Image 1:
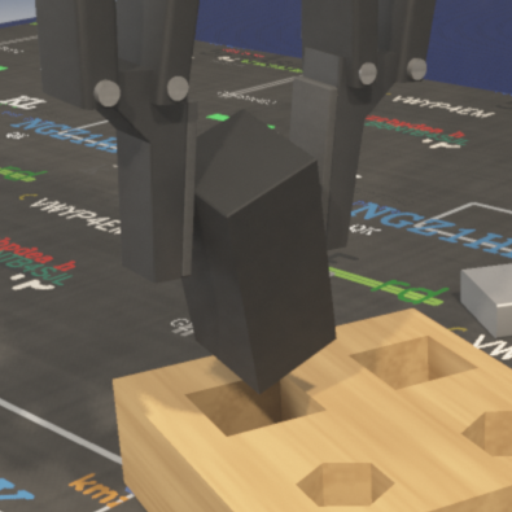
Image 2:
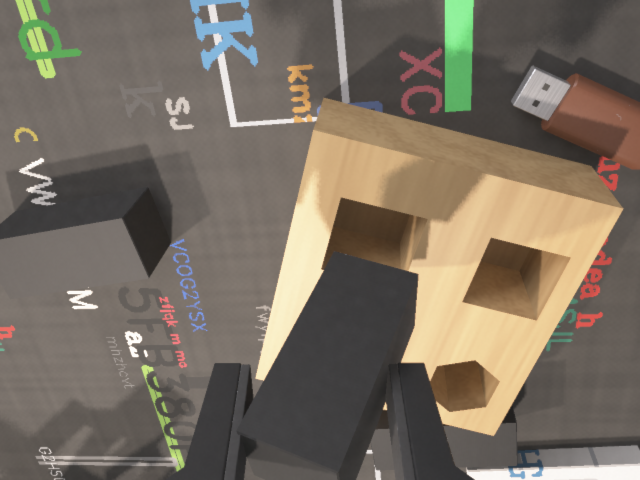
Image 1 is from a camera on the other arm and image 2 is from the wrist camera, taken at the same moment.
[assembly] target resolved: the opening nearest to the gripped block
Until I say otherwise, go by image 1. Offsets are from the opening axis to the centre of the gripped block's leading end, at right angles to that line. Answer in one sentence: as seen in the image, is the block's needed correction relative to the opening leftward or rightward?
Its needed correction is leftward.
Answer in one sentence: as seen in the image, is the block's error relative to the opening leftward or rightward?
Its error is rightward.
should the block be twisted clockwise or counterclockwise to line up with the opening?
clockwise
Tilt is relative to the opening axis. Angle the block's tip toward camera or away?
toward
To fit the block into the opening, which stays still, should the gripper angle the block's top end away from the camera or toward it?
Angle the top end 24.5 degrees away from the camera.
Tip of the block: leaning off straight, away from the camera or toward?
Away
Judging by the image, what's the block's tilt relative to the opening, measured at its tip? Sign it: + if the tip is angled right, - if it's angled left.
4.4°
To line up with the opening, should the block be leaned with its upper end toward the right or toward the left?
Its upper end should be leaned toward the right.
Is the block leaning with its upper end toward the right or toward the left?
Its upper end is leaning toward the left.
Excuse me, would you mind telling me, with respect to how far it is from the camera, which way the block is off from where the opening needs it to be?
Too near the camera
